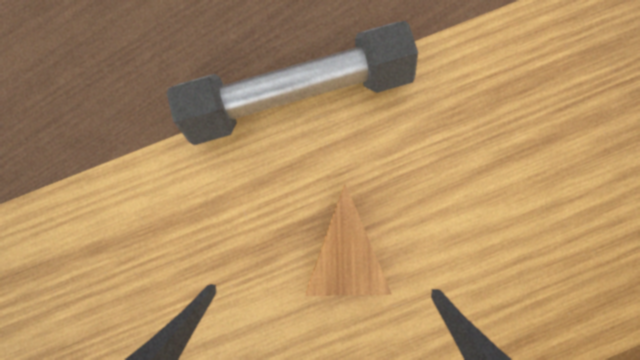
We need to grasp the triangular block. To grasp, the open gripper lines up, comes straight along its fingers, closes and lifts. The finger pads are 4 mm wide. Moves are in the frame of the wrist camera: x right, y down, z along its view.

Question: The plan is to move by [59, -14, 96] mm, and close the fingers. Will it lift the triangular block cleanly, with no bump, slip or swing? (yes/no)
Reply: no

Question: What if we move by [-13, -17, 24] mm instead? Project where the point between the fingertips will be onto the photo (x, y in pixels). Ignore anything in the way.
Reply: [293, 234]

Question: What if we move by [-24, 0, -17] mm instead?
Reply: [251, 309]

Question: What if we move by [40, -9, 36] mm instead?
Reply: [403, 246]

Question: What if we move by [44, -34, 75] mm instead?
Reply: [393, 192]

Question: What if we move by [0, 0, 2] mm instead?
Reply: [323, 289]

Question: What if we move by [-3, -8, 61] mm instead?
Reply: [316, 238]

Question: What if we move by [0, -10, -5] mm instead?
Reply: [323, 268]
